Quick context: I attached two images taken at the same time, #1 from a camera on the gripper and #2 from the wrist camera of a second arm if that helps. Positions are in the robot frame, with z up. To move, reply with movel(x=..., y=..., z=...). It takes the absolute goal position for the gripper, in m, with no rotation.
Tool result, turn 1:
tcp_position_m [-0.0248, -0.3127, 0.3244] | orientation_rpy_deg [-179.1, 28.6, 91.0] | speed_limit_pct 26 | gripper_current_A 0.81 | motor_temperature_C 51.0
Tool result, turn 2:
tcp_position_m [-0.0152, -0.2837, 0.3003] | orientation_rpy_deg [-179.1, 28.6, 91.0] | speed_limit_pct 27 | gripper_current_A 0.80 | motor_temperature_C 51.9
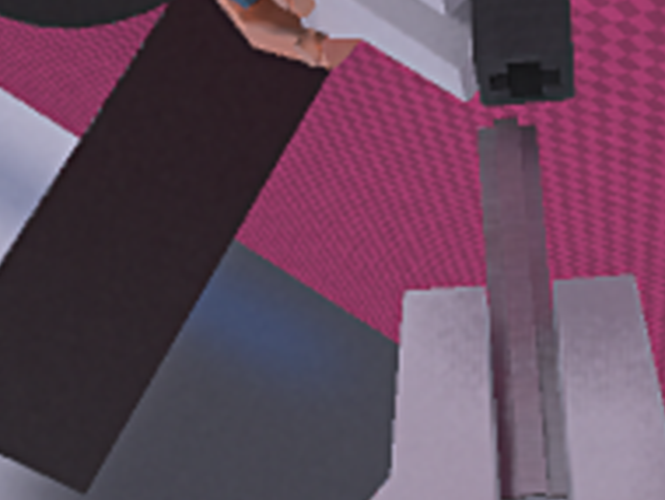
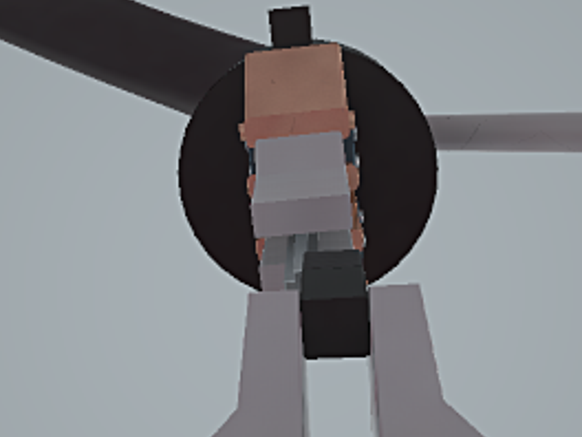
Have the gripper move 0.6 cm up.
movel(x=-0.0152, y=-0.2837, z=0.3063)

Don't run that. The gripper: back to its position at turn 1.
movel(x=-0.0248, y=-0.3127, z=0.3244)
